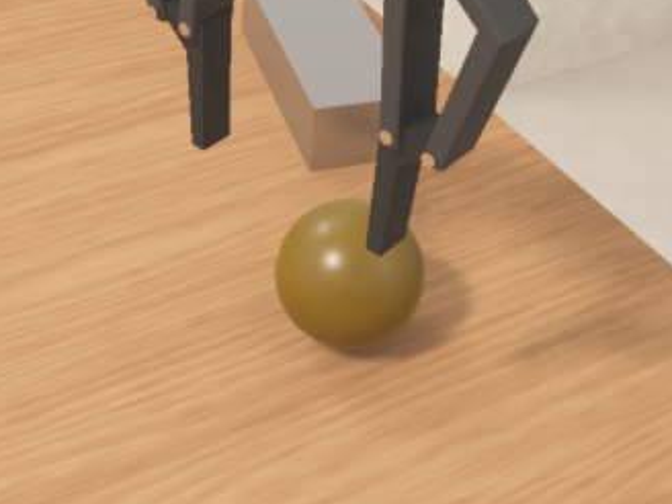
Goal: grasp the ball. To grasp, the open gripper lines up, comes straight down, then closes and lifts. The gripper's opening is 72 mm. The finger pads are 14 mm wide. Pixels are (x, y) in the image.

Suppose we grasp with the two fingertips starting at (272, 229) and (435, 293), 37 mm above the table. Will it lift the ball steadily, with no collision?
Yes.
